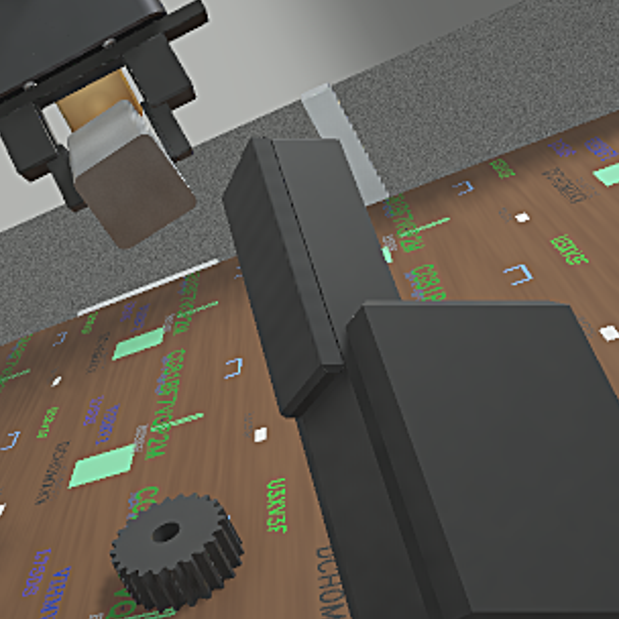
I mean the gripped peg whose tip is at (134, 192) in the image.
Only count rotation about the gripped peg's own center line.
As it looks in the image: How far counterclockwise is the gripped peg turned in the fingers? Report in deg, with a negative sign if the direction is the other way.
7.0

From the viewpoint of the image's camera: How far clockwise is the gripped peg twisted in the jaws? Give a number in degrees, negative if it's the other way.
-7.0

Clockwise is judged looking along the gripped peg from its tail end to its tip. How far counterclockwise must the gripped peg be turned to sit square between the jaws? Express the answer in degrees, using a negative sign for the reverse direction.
7.0

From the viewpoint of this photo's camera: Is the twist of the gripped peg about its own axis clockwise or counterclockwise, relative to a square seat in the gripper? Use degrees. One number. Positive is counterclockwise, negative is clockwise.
7.0
